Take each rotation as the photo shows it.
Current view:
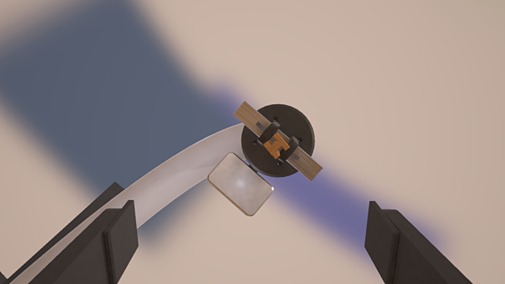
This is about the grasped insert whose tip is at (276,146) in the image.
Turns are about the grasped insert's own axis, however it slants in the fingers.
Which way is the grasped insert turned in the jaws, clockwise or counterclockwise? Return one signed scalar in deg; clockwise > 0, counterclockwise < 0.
9
